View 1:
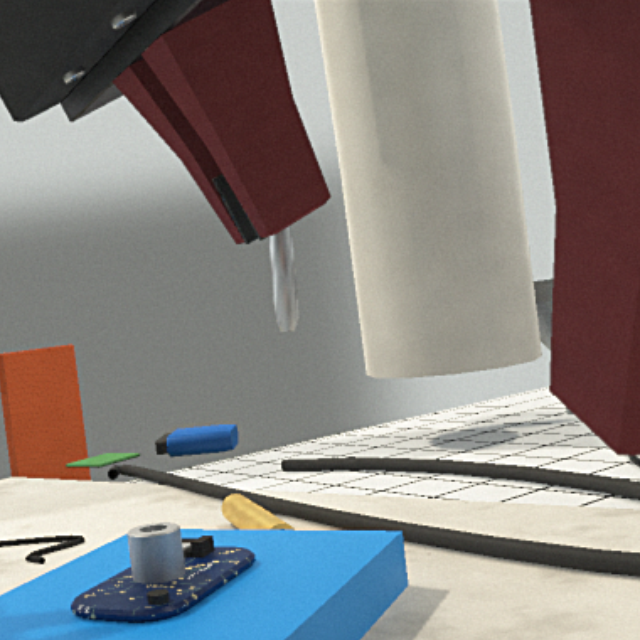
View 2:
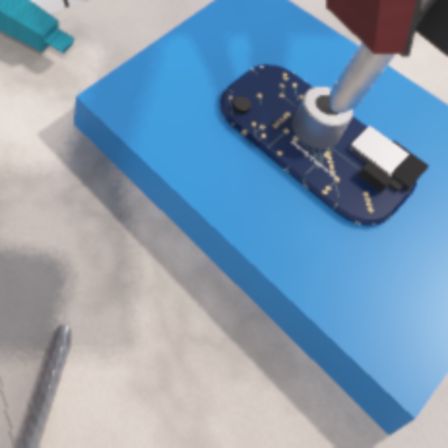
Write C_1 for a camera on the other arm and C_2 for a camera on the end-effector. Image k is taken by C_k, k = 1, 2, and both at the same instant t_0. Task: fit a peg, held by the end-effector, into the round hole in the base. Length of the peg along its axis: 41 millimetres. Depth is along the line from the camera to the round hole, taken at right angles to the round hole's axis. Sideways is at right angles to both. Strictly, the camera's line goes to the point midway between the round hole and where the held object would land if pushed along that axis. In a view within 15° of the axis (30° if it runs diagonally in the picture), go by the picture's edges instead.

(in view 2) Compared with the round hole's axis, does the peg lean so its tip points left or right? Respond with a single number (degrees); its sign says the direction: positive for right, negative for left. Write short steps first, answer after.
Tip at (338, 106)
10 mm back along its center line: (360, 74)
If it were straight, that would be at (357, 71)
The difference has a component of 4.3 px right
At about 6.65 px/mm, that's 4.3 / 6.65 = 0.6 mm
Its top leans asin(0.6 / 10) = 3° that way, so its tip points left
Answer: -3

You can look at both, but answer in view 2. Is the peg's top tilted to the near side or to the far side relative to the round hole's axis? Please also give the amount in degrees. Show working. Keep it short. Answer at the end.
Tip at (338, 106)
10 mm back along its center line: (360, 74)
If it were straight, that would be at (357, 71)
The difference has a component of 1.3 px to the near side
At about 4.24 px/mm, that's 1.3 / 4.24 = 0.3 mm
Its top leans asin(0.3 / 10) = 2° that way, so its tip points to the far side
Answer: near side, 2°

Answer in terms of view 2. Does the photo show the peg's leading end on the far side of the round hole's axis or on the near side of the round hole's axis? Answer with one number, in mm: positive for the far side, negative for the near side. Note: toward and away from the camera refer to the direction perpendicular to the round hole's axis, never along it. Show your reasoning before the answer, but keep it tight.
View 2: tip at (338, 106), round hole at (328, 105)
View 1: tip at (288, 331), round hole at (153, 528)
Let g be the gap along the axis, d the offset away from view 2's camera, and s the offset to the right in view 2
s ≈ 1.8 mm
In view 2 it looks 0.6 mm out along the axis: 0.66 g + 0.75 d - 0.01 s = 0.6
In view 1 it looks 37.1 mm out along the axis: 0.98 g + 0.07 d + 0.2 s = 37.1
Solving: g = 39.9 mm, d = -34.3 mm
Answer: -34.3
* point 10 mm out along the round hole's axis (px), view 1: (147, 484)
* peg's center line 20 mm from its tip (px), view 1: (280, 237)
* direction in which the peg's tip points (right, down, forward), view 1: [0.08, 1.00, -0.02]
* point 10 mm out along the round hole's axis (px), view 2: (341, 80)
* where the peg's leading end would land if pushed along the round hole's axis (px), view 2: (280, 213)
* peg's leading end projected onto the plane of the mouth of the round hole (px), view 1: (310, 517)

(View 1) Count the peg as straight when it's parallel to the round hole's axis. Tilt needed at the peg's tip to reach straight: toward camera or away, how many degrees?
Away, 3°

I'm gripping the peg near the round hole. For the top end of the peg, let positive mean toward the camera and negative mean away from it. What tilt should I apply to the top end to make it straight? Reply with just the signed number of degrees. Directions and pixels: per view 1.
3
